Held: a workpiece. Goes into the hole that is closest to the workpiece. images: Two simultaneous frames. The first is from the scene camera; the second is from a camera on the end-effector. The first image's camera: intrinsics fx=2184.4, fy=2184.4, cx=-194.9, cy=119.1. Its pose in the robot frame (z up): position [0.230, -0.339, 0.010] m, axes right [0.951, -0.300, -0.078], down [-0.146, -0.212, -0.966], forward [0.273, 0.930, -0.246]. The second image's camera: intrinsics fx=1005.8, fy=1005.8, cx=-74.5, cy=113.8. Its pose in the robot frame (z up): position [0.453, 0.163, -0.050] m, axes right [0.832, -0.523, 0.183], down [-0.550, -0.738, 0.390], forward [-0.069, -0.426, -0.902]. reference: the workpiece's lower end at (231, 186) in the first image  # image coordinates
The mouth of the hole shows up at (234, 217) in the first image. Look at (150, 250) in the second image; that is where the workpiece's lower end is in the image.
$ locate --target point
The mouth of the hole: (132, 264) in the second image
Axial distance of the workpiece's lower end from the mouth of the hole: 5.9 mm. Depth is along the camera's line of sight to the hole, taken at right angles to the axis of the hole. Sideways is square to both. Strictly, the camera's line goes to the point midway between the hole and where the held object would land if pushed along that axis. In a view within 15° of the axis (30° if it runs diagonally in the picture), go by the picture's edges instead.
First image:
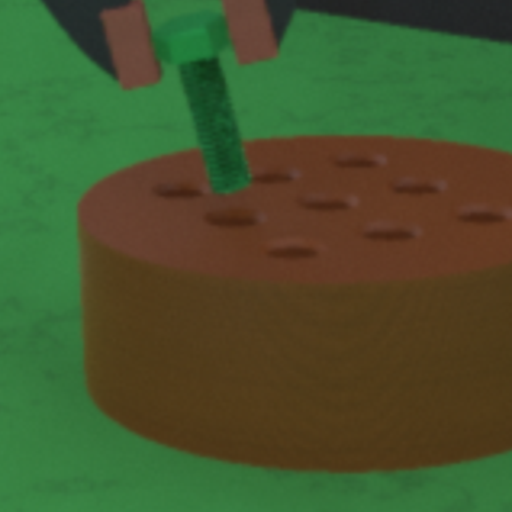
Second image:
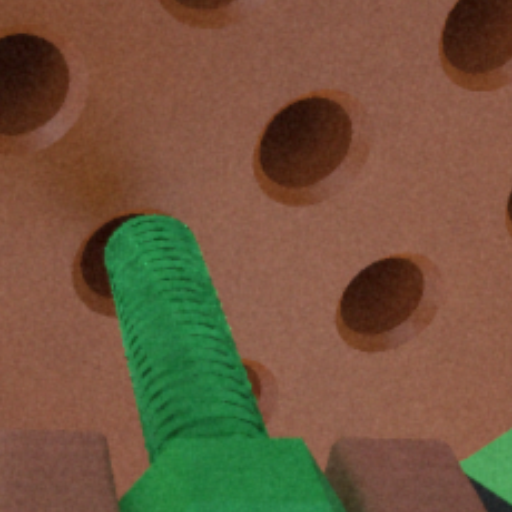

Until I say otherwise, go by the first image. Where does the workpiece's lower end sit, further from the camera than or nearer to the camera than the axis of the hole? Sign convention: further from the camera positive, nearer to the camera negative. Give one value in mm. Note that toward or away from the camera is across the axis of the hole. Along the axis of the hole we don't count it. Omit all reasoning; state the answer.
5.4

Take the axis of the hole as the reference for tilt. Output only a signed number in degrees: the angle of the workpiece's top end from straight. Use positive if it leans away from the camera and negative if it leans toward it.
-4

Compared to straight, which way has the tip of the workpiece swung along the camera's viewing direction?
Away from the camera

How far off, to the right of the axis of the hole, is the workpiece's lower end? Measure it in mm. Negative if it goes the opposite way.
-0.4

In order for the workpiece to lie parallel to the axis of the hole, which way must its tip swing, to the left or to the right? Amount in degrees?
left, 12°

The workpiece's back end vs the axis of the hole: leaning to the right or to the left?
left
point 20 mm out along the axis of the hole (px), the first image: (231, 132)
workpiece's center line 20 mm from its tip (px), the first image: (210, 105)
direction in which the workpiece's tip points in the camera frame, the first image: [0.30, 0.92, 0.26]
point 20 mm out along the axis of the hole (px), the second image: (210, 374)
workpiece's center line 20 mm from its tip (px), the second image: (189, 385)
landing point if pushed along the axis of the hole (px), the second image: (130, 223)
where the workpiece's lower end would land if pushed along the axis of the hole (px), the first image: (232, 210)
